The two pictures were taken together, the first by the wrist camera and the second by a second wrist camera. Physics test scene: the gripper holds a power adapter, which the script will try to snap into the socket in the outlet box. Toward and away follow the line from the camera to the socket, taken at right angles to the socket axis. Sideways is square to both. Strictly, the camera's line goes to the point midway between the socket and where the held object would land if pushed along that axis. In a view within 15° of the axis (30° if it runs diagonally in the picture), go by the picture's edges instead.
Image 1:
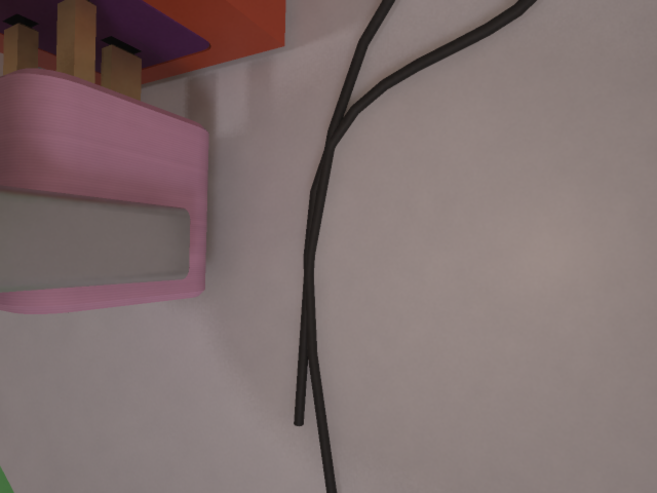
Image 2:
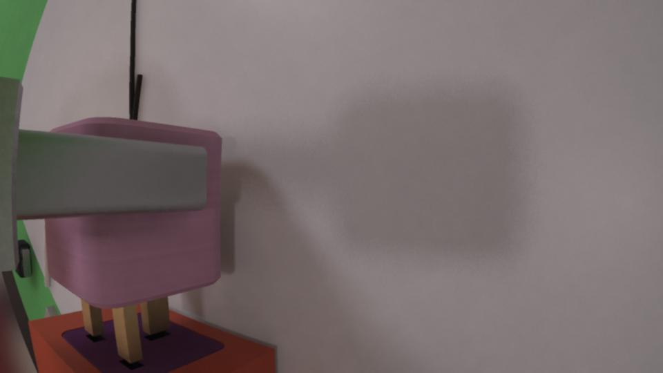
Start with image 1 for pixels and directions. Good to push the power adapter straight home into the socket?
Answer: Yes. It's lined up and straight, so push it straight in.
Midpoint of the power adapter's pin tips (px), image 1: [92, 37]
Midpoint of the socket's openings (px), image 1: [91, 31]
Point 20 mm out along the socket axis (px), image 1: [89, 117]
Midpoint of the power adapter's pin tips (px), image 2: [137, 337]
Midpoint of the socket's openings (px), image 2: [138, 341]
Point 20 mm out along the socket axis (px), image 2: [131, 278]
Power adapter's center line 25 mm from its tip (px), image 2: [130, 256]
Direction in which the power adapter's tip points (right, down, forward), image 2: [-0.03, 1.00, 0.01]
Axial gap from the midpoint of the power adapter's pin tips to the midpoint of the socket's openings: 1 mm
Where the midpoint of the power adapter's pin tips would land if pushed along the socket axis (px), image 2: [138, 341]
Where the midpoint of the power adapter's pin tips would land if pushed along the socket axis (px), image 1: [92, 31]

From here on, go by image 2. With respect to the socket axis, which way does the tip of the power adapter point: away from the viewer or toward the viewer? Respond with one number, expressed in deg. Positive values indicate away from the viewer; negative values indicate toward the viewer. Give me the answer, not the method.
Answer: 0

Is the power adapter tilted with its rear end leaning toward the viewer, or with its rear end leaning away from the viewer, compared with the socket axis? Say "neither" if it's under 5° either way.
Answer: neither
